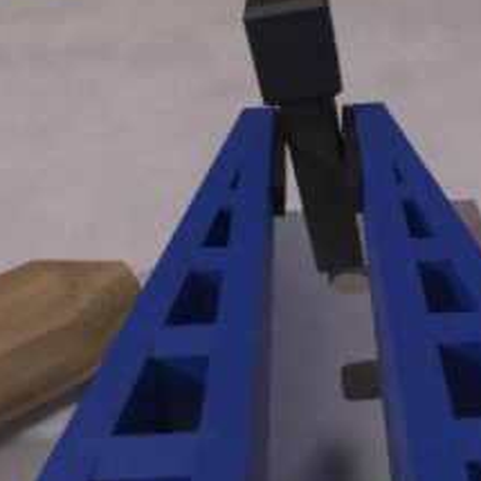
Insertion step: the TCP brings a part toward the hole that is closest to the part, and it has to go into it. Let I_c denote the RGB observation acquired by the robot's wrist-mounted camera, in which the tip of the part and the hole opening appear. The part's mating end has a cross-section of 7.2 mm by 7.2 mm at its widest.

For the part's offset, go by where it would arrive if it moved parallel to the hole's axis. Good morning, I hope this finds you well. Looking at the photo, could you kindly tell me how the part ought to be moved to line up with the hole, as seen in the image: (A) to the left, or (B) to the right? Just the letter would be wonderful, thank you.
B

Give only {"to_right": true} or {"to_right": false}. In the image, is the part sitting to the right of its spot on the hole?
{"to_right": false}

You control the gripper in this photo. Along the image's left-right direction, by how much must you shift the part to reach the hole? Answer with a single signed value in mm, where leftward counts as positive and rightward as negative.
-4 mm

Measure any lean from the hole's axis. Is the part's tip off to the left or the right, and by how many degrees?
The right, 8°

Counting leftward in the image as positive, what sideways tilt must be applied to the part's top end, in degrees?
-8°

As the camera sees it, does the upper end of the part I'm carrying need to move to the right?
Yes

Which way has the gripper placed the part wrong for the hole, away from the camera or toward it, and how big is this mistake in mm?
Away from the camera, 3 mm.

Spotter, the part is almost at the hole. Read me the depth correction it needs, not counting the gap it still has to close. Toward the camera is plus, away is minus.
+3 mm
